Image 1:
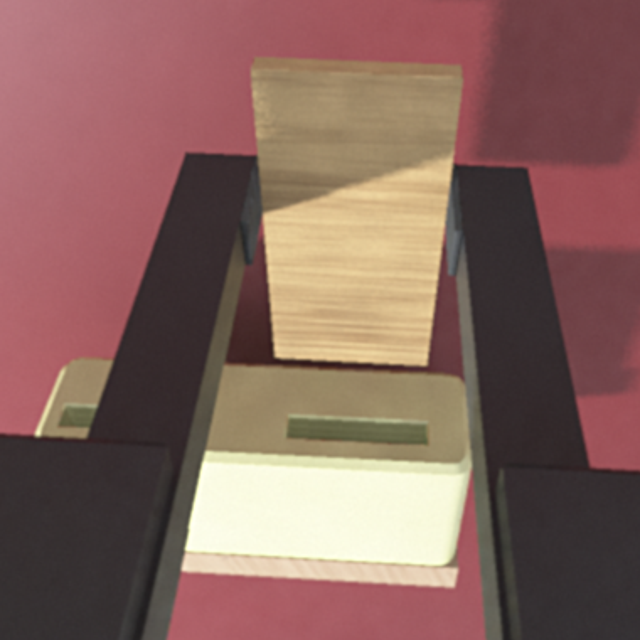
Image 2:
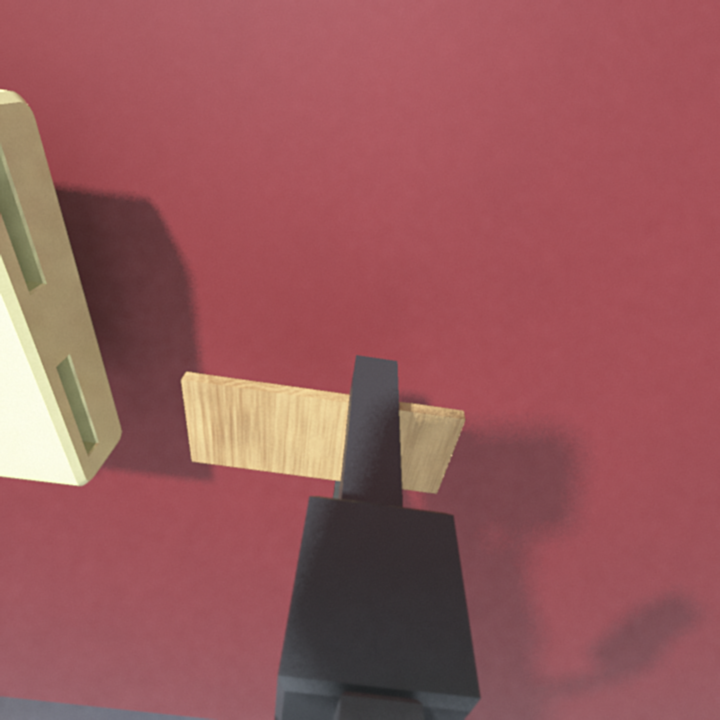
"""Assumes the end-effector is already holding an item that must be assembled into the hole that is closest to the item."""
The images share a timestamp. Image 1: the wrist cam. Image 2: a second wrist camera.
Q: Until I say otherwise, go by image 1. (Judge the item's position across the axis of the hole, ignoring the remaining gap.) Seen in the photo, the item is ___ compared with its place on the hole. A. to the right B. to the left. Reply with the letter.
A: B
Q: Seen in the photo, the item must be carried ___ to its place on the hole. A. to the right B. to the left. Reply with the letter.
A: A
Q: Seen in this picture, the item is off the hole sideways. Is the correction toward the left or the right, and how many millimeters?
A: Toward the right, 1 mm
